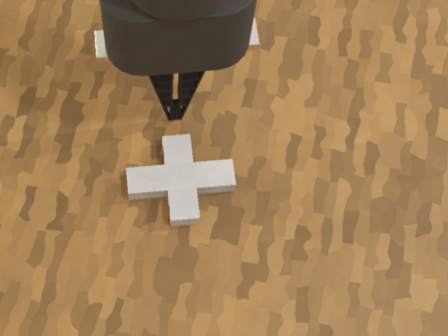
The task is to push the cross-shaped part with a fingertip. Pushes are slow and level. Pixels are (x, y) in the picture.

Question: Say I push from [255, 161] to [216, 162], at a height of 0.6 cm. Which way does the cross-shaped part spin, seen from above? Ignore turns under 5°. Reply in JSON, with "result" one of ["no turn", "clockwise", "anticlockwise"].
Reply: {"result": "anticlockwise"}
